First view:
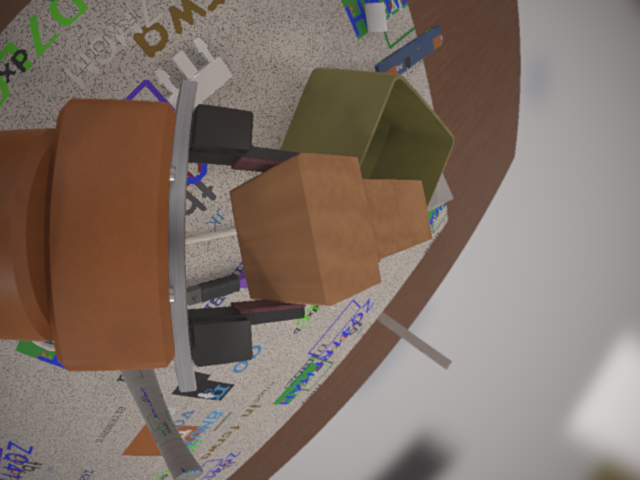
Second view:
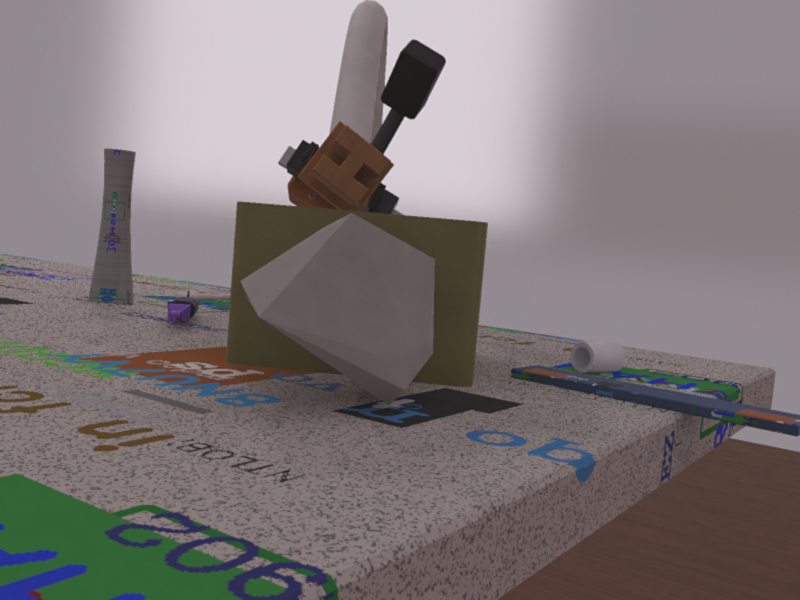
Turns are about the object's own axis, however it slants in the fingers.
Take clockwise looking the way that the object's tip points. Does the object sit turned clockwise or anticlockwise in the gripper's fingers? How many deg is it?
anticlockwise, 7°
